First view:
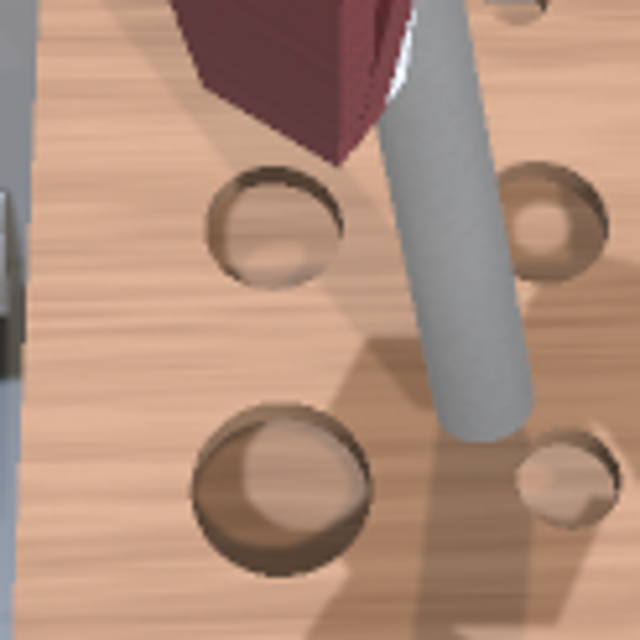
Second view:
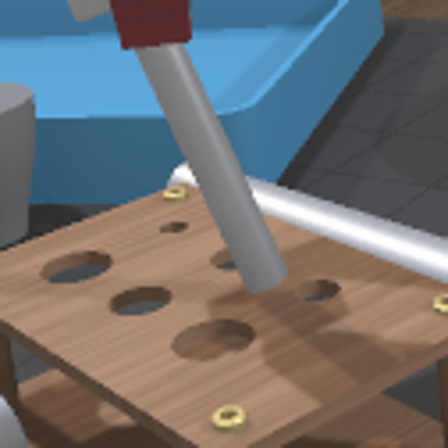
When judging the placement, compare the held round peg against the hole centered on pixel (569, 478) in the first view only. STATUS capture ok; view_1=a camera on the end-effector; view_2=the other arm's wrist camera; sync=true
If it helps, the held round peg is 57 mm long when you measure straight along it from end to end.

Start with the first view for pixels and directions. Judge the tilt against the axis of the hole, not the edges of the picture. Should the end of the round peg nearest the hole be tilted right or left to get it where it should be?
left
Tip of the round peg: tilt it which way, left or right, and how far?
15° to the left
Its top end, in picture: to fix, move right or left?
right
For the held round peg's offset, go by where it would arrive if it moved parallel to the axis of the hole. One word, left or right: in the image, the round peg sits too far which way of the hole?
left
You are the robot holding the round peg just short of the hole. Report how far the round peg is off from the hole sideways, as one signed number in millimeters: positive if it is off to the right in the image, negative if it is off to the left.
-7 mm
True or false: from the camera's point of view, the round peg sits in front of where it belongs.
False
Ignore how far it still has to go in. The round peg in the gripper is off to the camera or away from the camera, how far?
Away from the camera, 3 mm.
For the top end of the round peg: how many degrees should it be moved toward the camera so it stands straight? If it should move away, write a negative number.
+9°
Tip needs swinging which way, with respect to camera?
Away from the camera.
